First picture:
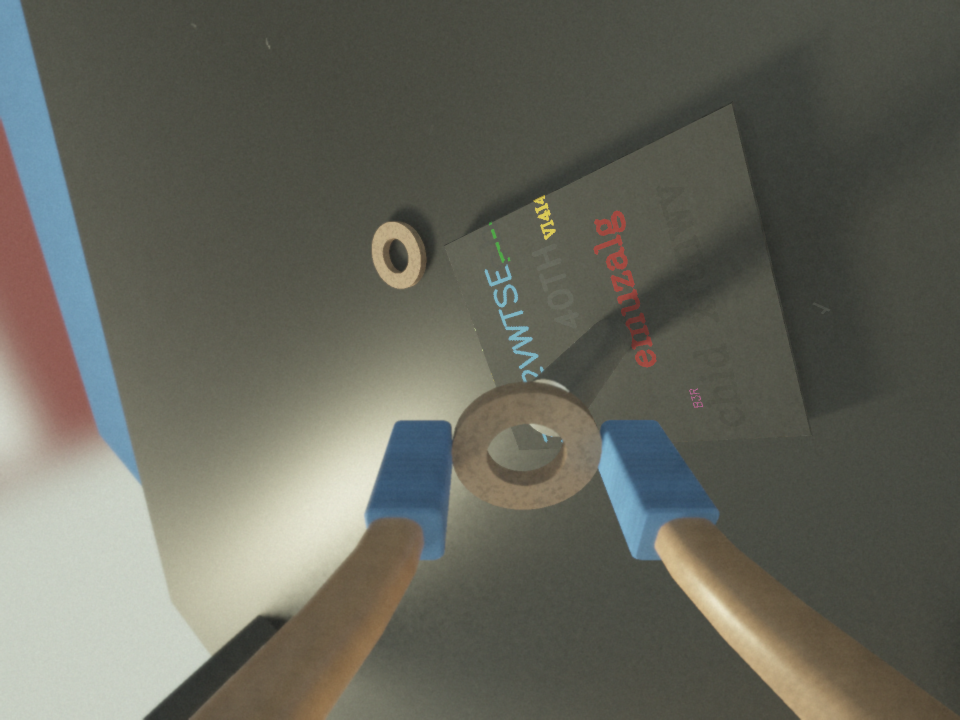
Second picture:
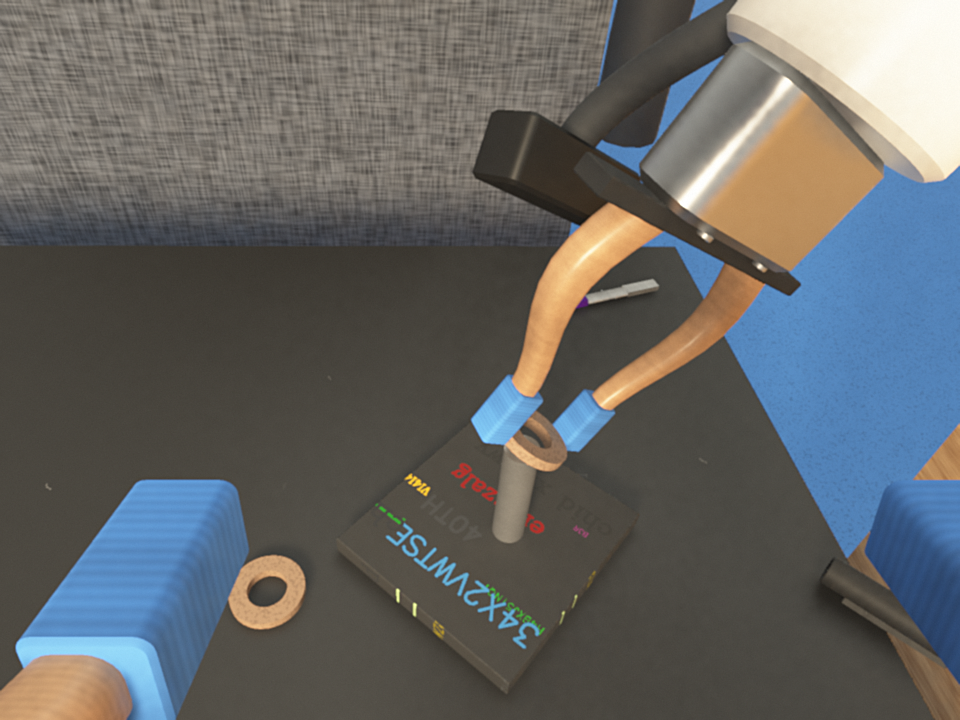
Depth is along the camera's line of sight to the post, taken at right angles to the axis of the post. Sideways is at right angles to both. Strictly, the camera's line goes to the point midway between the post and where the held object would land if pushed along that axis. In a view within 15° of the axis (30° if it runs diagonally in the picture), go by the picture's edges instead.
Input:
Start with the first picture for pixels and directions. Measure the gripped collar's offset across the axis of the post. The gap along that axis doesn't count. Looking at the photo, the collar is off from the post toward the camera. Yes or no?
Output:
No
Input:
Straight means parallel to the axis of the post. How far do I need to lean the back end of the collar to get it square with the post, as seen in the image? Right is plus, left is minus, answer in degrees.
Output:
-29°
